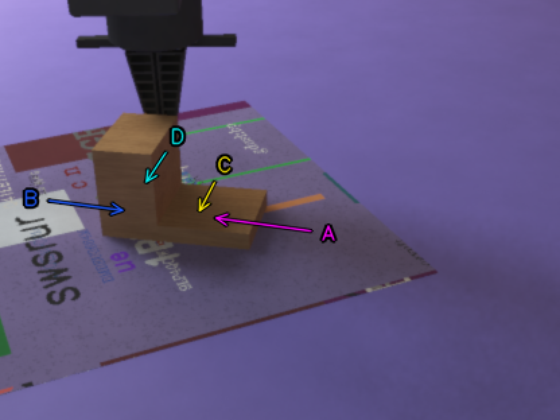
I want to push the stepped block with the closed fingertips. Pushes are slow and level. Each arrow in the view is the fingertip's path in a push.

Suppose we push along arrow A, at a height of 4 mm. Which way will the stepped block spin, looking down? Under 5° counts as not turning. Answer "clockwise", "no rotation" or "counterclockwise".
no rotation
